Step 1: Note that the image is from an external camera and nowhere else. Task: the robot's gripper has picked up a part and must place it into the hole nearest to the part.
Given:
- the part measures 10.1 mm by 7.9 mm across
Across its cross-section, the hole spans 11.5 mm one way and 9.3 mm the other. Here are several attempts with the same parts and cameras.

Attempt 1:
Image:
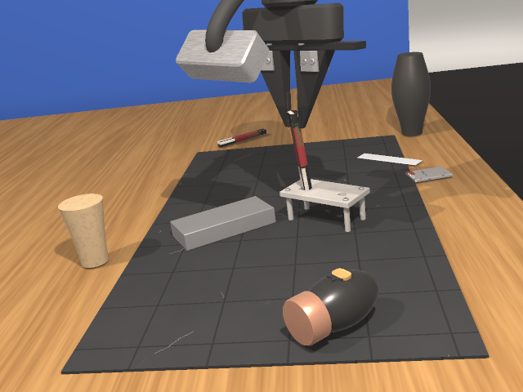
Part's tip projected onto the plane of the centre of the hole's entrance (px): (306, 188)

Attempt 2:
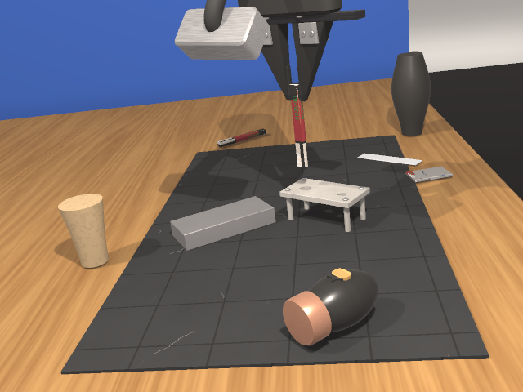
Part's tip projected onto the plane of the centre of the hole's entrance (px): (305, 188)

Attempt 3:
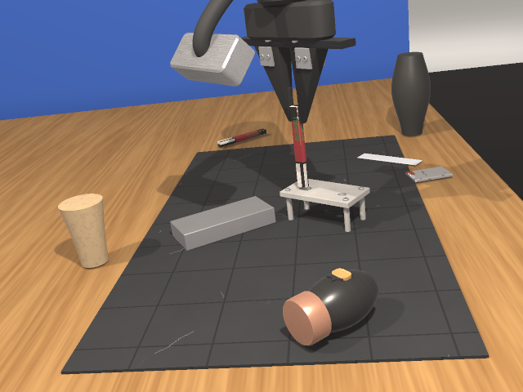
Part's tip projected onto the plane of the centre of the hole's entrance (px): (303, 189)

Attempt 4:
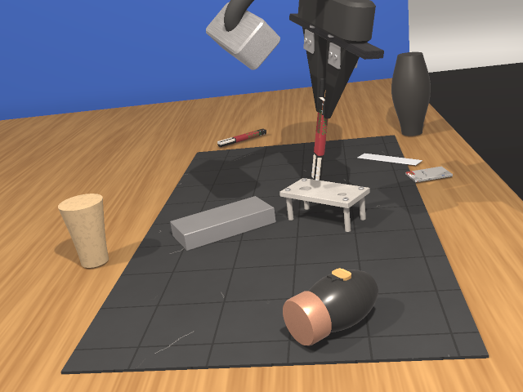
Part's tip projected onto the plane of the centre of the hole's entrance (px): (317, 189)

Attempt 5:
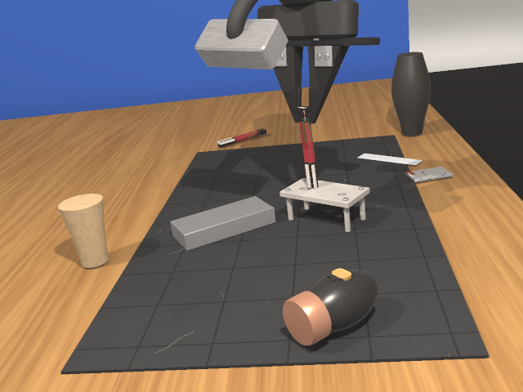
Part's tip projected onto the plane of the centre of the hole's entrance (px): (313, 187)

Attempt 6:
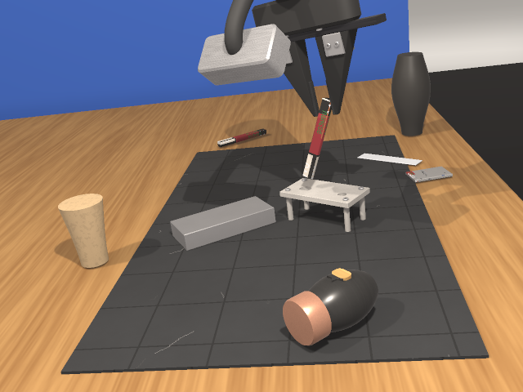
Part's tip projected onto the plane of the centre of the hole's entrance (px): (309, 189)

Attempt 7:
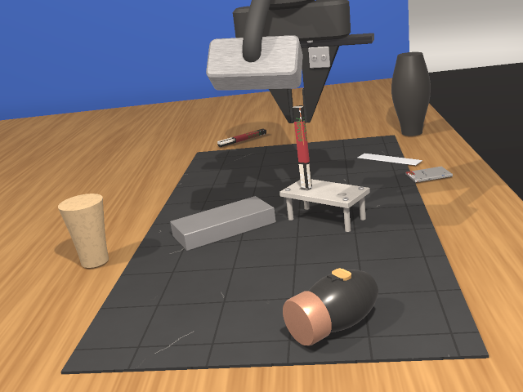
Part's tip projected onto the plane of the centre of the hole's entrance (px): (306, 188)

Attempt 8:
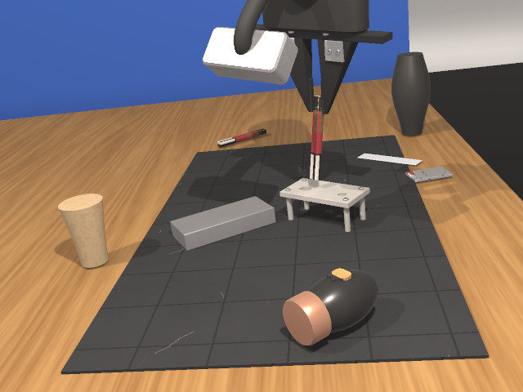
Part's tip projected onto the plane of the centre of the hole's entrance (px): (315, 188)
